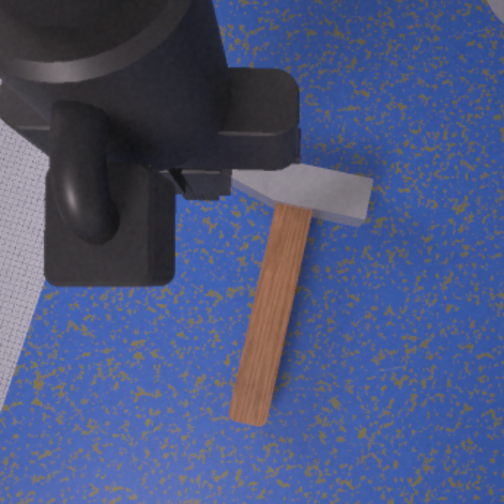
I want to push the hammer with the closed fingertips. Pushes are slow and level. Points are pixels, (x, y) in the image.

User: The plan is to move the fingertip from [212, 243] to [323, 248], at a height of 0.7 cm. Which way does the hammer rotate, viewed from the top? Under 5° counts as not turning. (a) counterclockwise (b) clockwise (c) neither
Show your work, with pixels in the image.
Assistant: In the image, it goes mostly right.
The center of mass is at [301, 200].
The push's line passes below the center of mass.
Pushing right, below the center of mass, turns it counterclockwise.
Answer: a
